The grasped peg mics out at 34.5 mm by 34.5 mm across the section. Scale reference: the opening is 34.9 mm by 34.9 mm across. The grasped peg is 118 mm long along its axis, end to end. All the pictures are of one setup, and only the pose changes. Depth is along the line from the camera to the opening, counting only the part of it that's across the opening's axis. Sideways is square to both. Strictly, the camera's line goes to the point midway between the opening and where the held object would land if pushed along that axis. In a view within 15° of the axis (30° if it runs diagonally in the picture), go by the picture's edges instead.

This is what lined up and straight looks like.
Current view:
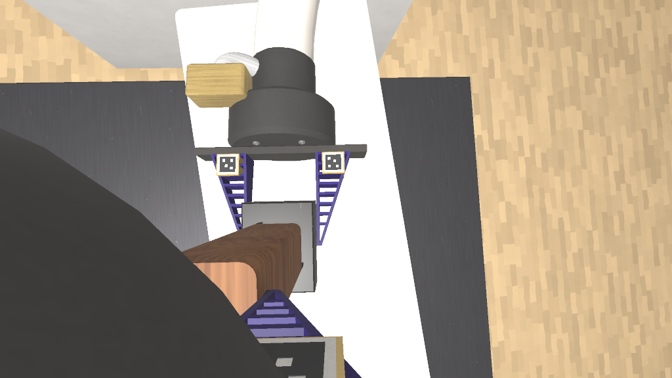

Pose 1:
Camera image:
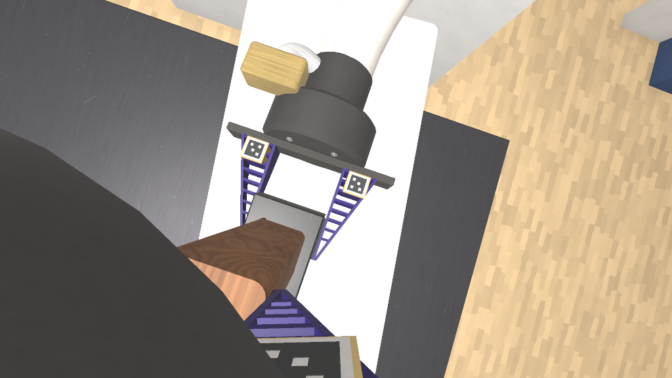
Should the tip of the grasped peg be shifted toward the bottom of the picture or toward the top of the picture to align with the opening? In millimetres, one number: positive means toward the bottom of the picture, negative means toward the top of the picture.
0

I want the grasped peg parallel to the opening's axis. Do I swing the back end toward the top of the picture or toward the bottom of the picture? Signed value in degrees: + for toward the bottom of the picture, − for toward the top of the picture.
0

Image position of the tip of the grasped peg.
(273, 249)

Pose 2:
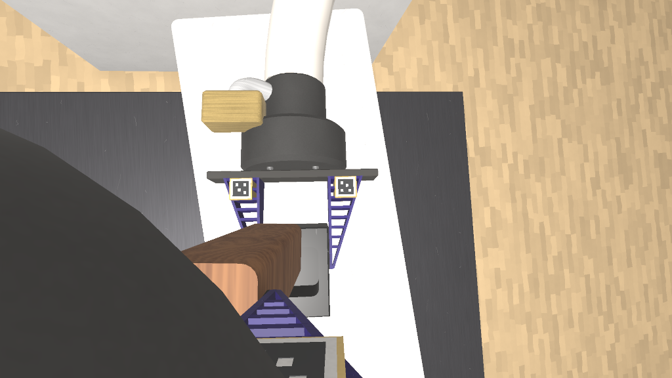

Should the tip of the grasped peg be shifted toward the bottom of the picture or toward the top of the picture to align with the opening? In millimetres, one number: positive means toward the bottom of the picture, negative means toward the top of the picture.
+18

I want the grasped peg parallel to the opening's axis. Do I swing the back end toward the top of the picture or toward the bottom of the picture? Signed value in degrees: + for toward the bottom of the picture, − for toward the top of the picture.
0

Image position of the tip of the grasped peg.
(275, 249)

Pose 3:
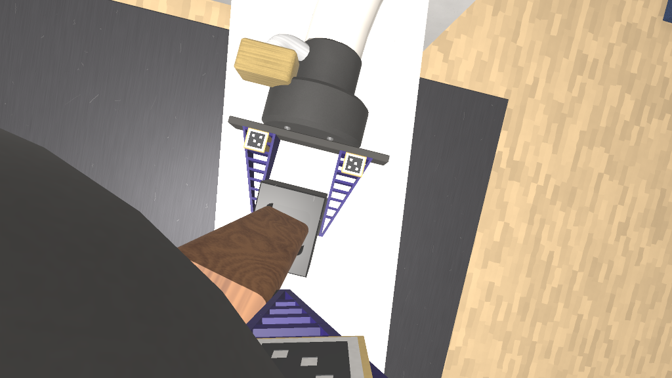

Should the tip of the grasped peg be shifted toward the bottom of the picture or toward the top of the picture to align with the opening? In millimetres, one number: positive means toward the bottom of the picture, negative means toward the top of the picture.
0

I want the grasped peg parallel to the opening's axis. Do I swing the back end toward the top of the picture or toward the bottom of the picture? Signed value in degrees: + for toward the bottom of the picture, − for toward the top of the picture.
+1

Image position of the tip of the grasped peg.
(276, 238)

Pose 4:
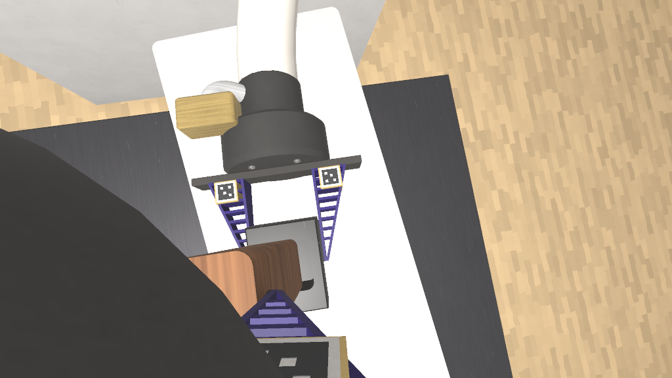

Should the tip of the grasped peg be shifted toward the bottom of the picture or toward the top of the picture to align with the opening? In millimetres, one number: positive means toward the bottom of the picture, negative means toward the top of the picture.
+2

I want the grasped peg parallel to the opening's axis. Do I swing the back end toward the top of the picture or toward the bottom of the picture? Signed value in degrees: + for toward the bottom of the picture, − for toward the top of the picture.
+5

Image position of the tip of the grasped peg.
(273, 268)

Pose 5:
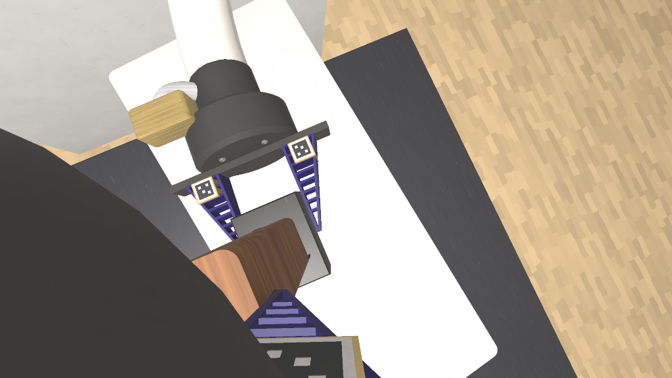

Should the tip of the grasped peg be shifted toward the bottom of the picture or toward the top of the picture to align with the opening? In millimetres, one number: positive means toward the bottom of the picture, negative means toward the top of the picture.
0

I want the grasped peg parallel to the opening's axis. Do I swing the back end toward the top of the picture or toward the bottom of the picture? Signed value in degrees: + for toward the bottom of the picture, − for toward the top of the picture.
0

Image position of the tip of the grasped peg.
(277, 249)

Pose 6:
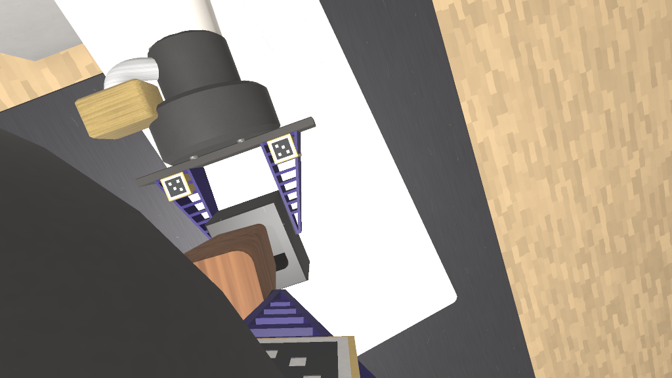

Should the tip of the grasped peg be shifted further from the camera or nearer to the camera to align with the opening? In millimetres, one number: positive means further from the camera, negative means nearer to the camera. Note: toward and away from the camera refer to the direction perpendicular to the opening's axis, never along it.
+1

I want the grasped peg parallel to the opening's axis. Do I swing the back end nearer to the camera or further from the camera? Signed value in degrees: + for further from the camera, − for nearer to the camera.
+19

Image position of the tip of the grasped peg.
(245, 254)

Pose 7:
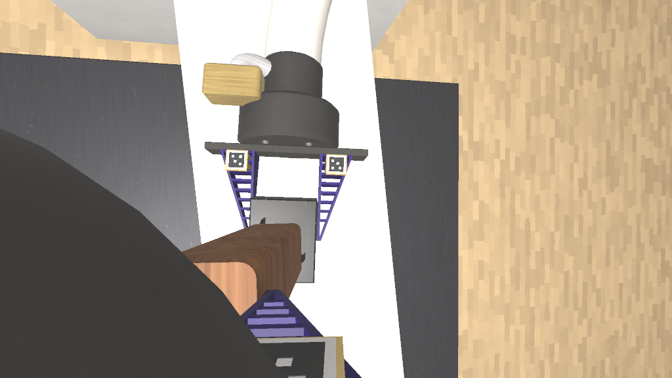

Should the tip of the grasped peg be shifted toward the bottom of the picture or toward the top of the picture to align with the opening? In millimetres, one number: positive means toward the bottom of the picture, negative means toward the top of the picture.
0

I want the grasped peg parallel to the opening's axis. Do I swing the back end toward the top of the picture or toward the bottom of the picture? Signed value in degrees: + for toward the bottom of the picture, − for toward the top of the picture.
+2

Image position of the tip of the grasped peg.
(275, 249)
